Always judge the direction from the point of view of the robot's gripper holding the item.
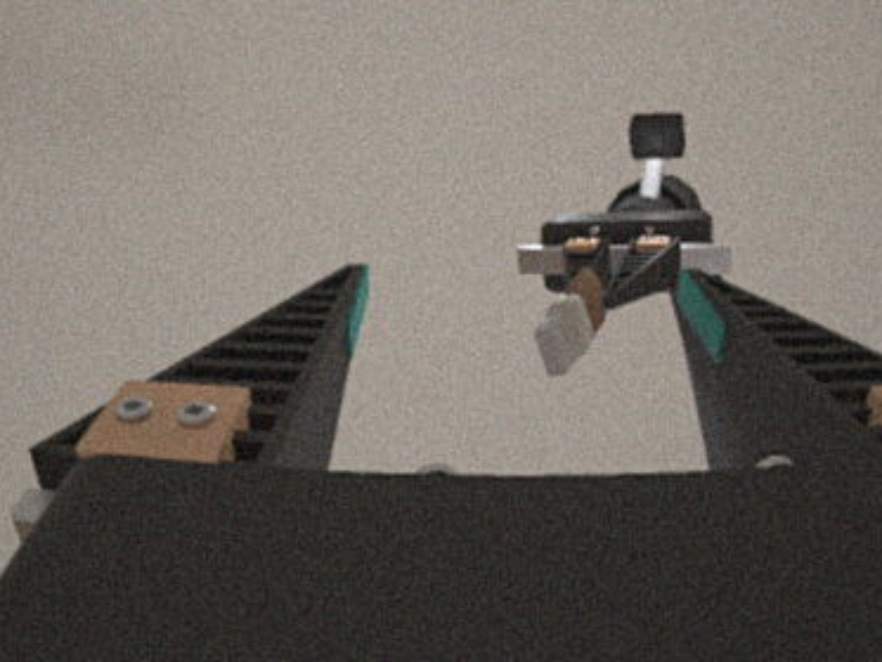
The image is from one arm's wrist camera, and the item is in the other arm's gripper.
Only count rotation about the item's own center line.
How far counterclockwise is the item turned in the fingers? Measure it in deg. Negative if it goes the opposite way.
-14
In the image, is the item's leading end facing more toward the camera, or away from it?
Toward
